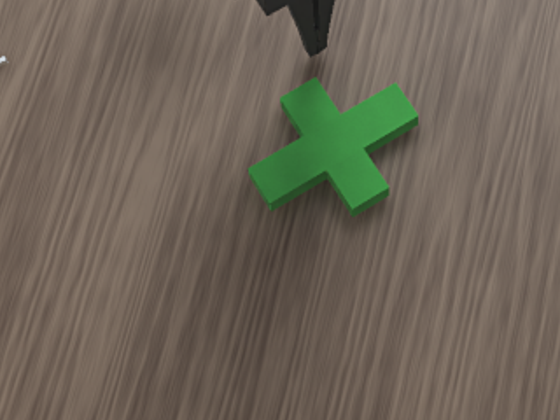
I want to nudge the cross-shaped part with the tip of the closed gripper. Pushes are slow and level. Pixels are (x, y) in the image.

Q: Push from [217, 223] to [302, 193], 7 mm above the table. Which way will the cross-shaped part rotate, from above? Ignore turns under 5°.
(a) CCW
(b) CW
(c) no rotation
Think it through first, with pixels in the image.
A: In the image, it goes mostly right.
The center of mass is at [334, 146].
The push's line passes below the center of mass.
Pushing right, below the center of mass, turns it counterclockwise.
Answer: a
